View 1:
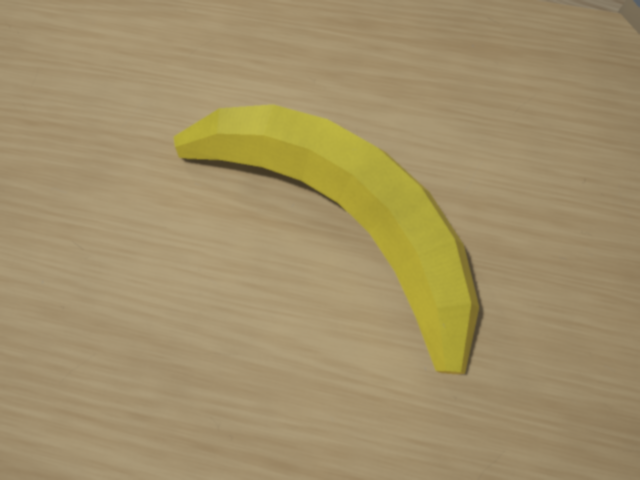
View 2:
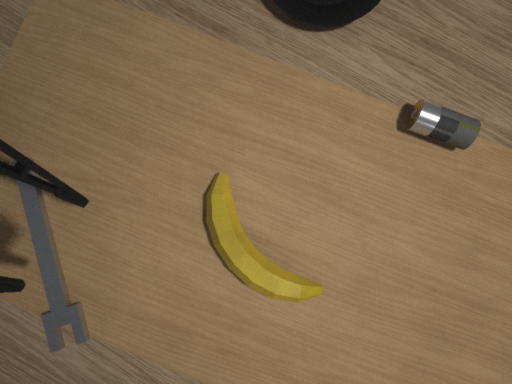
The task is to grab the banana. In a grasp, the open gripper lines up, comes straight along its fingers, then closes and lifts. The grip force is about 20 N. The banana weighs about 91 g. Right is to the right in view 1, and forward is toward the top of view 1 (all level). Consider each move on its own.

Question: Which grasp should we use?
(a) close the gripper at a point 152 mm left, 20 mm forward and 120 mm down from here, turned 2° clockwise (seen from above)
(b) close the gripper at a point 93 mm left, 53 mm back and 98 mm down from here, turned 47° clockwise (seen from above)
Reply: (a)

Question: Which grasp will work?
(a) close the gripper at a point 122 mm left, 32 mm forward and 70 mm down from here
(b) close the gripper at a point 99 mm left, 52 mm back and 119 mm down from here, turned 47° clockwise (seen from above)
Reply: (b)

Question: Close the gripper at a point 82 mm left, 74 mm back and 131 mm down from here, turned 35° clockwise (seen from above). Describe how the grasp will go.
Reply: A finger hits the table on the way in.
